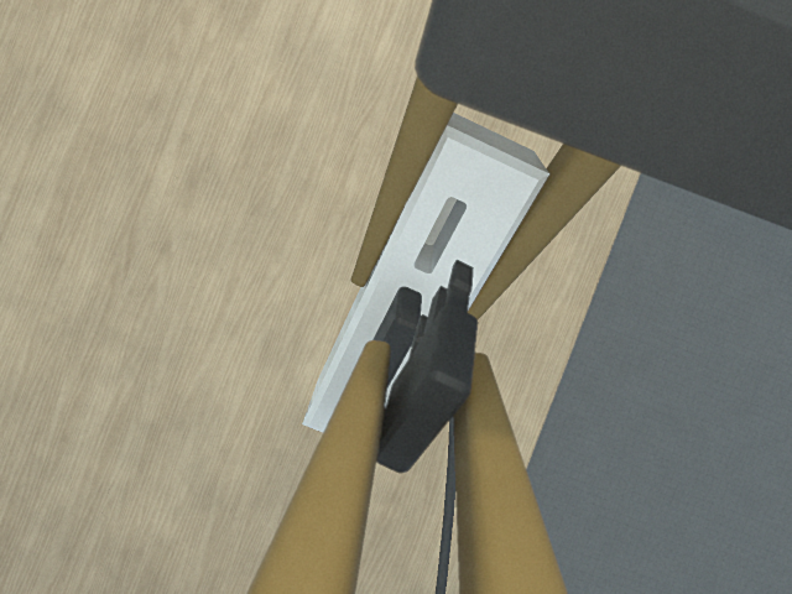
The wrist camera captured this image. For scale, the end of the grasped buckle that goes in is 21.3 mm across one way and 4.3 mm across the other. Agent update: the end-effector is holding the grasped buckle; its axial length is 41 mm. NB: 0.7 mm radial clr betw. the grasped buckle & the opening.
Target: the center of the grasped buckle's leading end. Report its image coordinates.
[445, 295]

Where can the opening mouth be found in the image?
[439, 236]

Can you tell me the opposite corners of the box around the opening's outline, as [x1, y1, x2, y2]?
[412, 195, 468, 275]

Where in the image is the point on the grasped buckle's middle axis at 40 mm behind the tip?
[417, 425]

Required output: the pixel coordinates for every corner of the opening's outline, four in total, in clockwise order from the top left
[448, 195], [468, 204], [430, 275], [412, 267]

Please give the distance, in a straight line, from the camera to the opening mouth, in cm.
14.4 cm

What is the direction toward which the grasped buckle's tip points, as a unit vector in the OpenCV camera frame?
[0.20, -0.54, 0.82]

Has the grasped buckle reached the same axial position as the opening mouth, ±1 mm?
No

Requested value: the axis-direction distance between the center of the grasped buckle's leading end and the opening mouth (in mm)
27.6 mm

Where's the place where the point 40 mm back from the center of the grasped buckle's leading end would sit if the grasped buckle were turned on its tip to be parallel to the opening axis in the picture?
[444, 410]

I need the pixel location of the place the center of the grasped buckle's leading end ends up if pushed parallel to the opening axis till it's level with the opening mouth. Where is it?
[445, 248]

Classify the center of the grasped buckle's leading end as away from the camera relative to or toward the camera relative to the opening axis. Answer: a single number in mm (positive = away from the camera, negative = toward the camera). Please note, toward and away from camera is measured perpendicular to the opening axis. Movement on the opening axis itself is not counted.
+3.4

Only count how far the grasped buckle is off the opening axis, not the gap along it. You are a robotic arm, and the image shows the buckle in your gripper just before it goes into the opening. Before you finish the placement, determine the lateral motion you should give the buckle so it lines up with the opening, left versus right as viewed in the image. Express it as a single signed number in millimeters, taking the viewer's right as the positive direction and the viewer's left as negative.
-1.6 mm

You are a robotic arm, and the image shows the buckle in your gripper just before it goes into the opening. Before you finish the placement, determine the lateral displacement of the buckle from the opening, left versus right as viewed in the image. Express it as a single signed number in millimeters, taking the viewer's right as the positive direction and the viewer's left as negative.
+1.6 mm

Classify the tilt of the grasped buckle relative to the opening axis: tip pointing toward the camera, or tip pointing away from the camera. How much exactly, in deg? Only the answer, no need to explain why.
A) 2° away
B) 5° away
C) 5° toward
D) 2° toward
C

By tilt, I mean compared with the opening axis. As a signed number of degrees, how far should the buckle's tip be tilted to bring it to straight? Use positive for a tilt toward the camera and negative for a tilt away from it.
-5°

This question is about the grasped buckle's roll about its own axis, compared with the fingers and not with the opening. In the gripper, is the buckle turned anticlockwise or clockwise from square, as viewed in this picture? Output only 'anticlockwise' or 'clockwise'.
clockwise

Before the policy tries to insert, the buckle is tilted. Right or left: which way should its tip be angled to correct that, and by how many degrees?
Left, 6 degrees

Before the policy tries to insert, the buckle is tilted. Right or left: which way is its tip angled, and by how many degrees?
Right, 6 degrees
